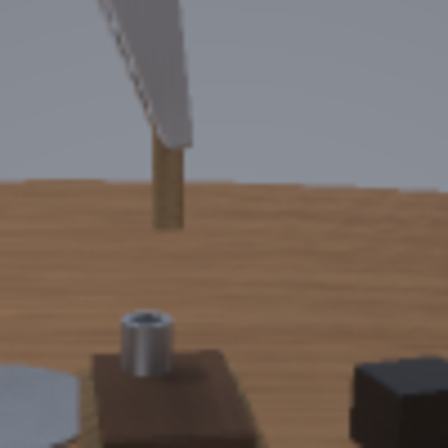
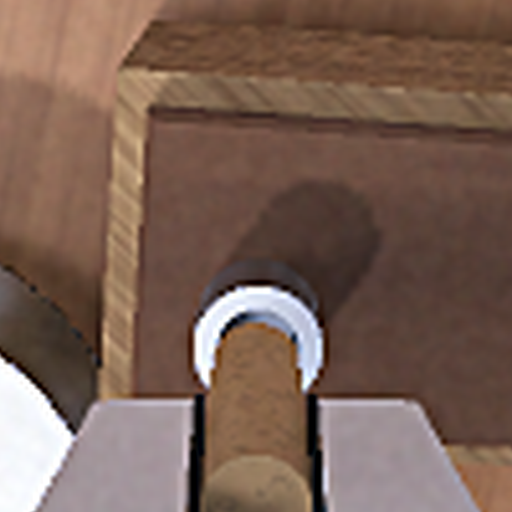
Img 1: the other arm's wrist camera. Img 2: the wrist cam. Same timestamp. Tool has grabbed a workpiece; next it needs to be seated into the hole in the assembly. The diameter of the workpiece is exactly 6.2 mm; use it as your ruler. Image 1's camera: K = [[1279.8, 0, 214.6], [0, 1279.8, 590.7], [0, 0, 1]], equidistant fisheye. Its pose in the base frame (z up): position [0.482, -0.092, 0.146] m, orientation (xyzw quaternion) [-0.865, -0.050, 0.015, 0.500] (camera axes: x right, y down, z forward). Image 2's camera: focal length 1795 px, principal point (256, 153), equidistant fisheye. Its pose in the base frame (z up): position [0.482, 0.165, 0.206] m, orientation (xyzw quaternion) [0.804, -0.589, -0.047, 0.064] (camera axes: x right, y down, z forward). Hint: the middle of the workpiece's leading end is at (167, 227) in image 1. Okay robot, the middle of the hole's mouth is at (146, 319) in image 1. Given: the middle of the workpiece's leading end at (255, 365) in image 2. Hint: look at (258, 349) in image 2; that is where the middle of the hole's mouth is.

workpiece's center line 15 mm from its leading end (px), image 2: (255, 431)
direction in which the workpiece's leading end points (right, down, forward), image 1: [-0.02, 0.87, 0.50]
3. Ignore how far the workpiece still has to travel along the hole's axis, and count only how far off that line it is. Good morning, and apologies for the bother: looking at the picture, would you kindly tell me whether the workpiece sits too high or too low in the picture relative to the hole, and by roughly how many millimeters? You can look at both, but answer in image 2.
Too high, by 4.0 mm
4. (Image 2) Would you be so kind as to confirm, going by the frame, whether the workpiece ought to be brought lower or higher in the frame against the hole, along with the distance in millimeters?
Lower, 4.0 mm
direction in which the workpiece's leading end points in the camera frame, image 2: [0.00, -0.16, 0.99]
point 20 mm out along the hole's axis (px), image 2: (258, 424)
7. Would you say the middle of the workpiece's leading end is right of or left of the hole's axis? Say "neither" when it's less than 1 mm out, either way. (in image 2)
neither
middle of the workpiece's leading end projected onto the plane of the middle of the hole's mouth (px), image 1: (166, 318)
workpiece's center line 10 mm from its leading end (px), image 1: (167, 178)
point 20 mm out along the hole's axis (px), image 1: (147, 223)
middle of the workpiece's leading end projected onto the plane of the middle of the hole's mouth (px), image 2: (255, 300)
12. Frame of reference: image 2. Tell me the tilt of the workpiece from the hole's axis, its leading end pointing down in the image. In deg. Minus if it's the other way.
0
